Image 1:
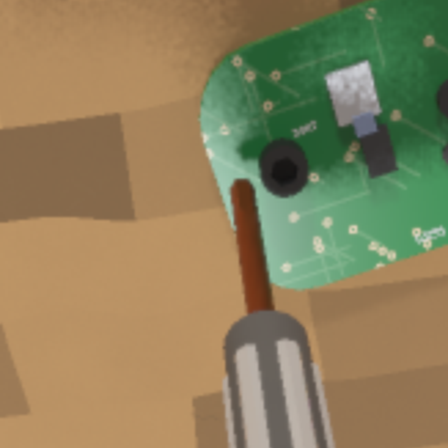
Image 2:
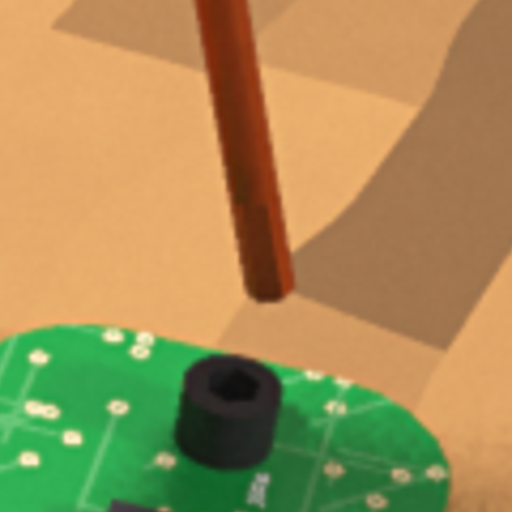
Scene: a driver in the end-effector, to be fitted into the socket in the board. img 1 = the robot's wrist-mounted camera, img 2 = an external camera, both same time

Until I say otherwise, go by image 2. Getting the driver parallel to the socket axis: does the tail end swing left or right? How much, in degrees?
right, 16.8 degrees

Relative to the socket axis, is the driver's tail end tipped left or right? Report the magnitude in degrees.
left, 16.8 degrees

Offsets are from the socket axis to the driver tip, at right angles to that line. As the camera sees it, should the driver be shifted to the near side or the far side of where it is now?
the near side

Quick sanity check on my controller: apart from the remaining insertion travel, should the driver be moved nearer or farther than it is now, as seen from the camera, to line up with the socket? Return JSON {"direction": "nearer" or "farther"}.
{"direction": "nearer"}

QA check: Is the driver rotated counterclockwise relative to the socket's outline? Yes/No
No

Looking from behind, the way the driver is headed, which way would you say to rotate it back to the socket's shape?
Counterclockwise.

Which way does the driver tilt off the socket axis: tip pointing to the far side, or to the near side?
near side

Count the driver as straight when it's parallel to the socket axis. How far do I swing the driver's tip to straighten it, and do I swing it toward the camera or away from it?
3.5°, away from the camera
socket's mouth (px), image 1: [284, 172]
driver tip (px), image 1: [241, 187]
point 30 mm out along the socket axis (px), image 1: [294, 222]
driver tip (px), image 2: [270, 292]
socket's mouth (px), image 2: [233, 385]
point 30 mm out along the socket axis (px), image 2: [287, 91]
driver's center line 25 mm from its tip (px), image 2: [226, 34]
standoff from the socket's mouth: 4.7 mm
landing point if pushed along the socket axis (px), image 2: [262, 336]
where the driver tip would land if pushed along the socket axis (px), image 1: [241, 180]

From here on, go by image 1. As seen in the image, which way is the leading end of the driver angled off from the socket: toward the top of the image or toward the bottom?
top

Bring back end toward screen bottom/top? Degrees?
Toward screen top, 16.8°

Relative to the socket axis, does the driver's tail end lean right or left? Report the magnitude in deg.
right, 3.3 degrees
